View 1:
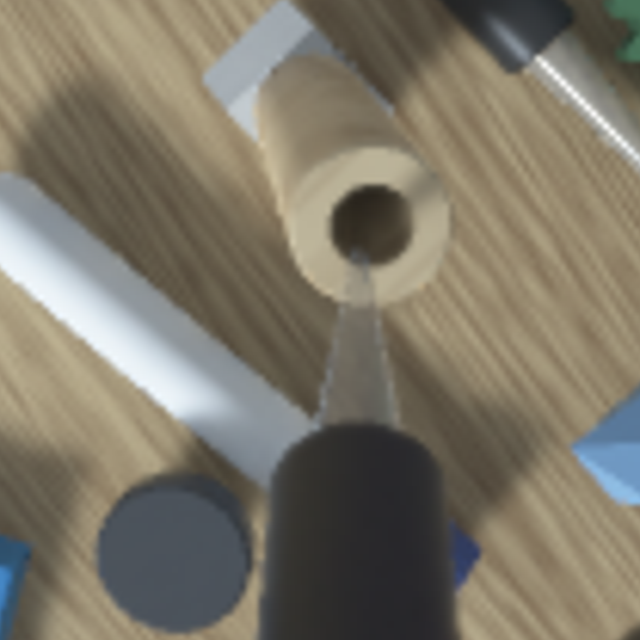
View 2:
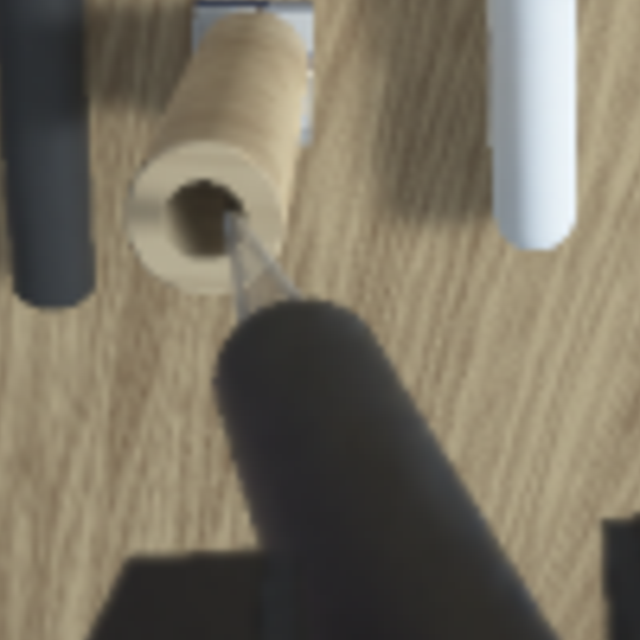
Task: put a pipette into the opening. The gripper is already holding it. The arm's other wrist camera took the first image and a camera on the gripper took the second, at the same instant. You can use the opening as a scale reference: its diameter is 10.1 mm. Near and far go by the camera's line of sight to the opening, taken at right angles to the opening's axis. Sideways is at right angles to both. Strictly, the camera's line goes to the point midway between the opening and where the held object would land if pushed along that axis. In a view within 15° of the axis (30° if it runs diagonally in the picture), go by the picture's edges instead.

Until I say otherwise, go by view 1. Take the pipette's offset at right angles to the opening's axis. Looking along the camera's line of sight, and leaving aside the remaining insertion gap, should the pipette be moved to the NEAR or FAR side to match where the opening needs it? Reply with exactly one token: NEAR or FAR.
NEAR
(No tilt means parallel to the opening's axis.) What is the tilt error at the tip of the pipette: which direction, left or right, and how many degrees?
Right, 10.4°
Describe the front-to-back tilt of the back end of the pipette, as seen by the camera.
Leaning away from the camera
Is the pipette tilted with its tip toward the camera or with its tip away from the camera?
It's tilted 5.9° with its tip toward the camera.
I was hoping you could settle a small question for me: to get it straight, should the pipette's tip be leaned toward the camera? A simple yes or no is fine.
No
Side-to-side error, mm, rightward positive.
-2.9 mm
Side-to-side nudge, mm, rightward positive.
2.9 mm
